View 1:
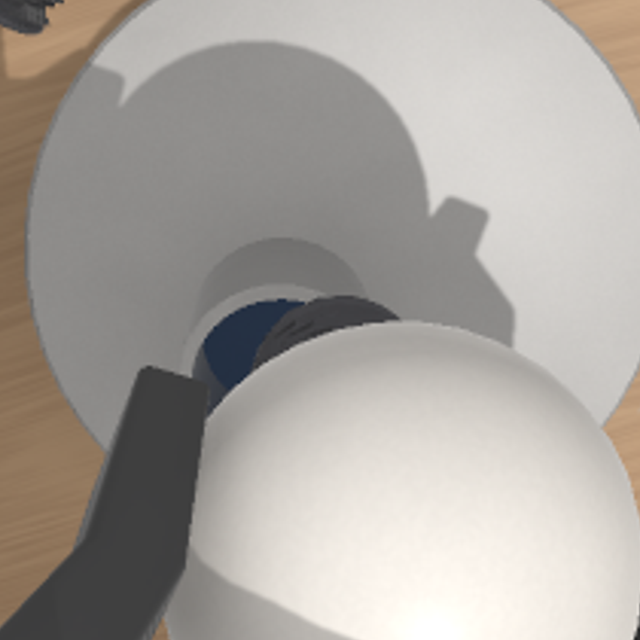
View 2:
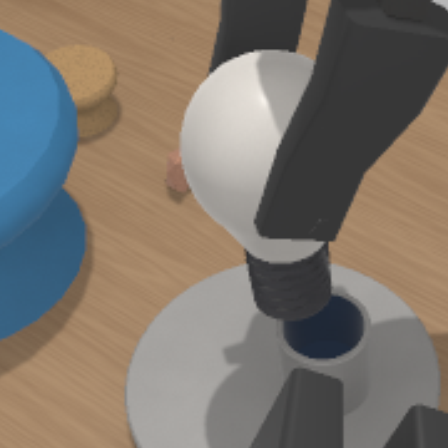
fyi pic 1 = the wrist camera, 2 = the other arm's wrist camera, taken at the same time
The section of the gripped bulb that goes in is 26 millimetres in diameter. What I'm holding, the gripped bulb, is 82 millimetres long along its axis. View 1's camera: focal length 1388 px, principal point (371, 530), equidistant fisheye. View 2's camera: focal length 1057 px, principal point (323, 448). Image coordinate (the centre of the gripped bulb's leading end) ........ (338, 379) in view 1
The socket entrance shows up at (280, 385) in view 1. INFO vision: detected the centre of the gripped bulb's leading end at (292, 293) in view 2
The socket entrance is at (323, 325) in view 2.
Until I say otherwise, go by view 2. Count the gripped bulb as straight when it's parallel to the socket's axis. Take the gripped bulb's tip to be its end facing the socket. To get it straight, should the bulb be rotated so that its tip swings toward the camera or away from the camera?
Away from the camera
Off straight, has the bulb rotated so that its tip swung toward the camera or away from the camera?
Toward the camera
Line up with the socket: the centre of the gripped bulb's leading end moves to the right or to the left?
right
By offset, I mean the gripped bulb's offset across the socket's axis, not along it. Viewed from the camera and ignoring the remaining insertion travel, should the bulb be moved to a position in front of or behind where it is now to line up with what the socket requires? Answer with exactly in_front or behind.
in_front
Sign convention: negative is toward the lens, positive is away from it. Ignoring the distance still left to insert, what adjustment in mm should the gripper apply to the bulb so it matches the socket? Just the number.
-4
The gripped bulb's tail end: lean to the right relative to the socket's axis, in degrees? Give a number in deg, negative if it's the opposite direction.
-1
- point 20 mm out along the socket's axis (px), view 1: (278, 431)
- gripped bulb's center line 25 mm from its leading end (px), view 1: (361, 447)
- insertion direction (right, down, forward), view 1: [-0.05, -0.42, 0.91]
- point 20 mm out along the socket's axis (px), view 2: (320, 286)
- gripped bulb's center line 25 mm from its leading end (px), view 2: (285, 234)
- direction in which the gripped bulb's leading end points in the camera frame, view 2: [0.07, 0.59, 0.81]
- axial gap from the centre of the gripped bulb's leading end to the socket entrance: 0.013 m
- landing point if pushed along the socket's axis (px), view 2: (295, 318)
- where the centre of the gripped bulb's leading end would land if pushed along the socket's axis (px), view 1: (335, 352)
